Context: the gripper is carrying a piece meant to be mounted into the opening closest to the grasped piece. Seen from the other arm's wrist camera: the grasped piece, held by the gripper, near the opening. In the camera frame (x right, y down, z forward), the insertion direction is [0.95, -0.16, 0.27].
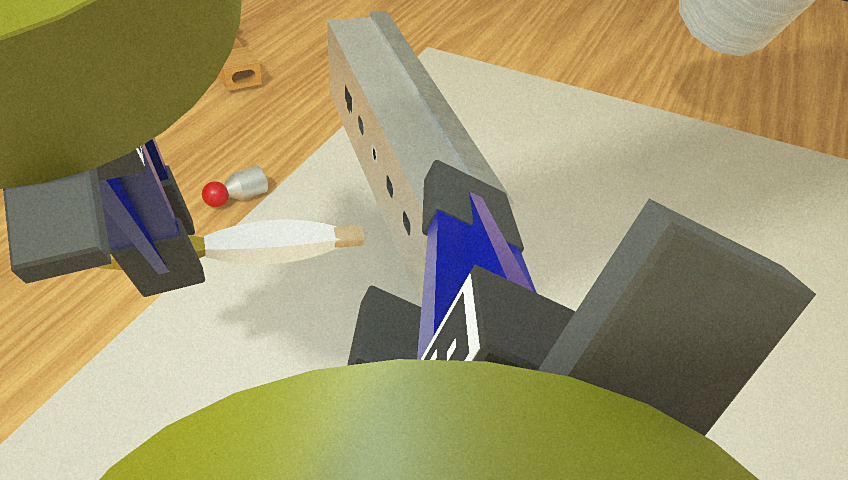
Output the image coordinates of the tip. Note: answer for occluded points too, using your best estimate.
[361, 235]

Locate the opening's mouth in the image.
[406, 223]

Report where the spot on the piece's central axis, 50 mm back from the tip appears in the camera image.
[201, 247]

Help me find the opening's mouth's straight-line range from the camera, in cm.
22.4 cm

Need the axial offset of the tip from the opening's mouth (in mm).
14.2 mm

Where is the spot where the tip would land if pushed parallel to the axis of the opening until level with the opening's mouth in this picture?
[403, 228]

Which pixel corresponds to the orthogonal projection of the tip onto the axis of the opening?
[364, 230]

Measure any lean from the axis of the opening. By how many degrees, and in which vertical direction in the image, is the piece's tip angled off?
4.9° down

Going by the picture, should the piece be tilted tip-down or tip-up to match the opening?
tip-up

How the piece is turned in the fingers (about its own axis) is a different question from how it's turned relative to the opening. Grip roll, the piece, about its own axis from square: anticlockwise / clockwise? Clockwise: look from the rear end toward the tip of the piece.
anticlockwise

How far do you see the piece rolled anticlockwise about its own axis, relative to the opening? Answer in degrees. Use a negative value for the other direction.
-8.0

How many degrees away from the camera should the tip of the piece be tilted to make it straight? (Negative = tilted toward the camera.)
-2.9°

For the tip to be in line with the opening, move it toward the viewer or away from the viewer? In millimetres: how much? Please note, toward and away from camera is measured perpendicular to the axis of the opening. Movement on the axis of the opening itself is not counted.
toward, 5.4 mm

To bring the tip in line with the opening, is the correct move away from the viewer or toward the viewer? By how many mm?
toward, 5.4 mm

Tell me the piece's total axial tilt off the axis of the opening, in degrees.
5.7 degrees
